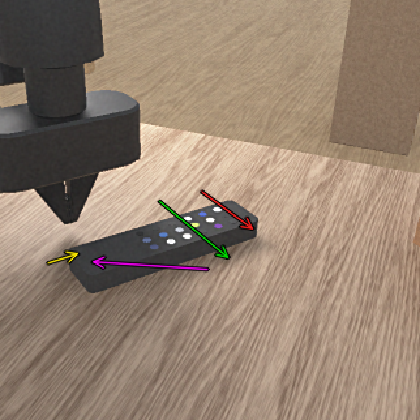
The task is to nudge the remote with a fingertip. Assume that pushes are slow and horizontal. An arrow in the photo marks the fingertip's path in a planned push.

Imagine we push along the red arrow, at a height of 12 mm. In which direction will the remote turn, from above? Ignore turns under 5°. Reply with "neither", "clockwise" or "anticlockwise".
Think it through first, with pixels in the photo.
The push goes from (202, 191) to (252, 228).
In the photo, it goes mostly right.
The center of mass is at (167, 242).
The push's line passes above the center of mass.
Pushing right, above the center of mass, turns it clockwise.
Answer: clockwise
